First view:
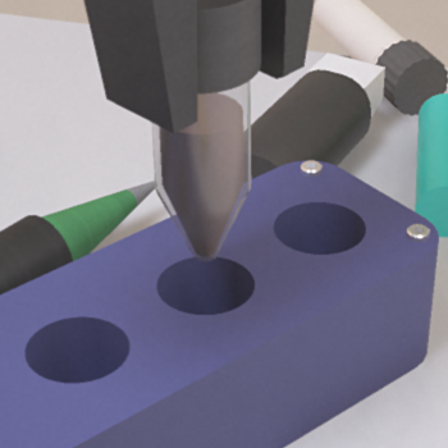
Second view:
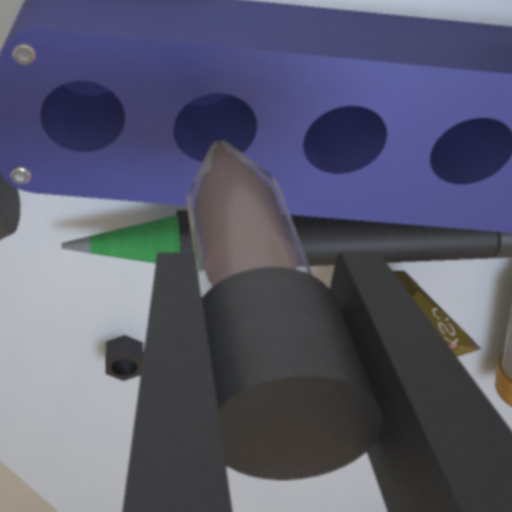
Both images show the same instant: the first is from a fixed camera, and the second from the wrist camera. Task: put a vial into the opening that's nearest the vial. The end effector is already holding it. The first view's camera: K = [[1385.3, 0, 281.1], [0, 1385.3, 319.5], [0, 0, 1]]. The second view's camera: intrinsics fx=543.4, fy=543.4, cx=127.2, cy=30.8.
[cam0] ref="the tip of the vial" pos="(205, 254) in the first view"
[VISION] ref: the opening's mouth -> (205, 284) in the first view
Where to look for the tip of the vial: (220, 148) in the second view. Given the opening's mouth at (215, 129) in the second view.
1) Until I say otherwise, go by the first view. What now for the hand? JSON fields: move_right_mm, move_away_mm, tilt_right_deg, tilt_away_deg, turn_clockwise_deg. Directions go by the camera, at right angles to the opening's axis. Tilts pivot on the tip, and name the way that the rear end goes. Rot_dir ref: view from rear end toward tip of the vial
{"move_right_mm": 0.0, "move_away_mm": 0.0, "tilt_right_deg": 0, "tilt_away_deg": 0, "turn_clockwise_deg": 0}
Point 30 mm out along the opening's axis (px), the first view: (202, 143)
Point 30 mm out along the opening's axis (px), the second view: (241, 235)
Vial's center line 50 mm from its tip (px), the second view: (287, 406)
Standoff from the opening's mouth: 6.8 mm
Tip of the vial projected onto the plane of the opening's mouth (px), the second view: (215, 129)
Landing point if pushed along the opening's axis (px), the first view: (205, 284)

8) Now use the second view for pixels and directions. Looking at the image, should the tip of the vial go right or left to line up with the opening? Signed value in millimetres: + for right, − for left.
0.0
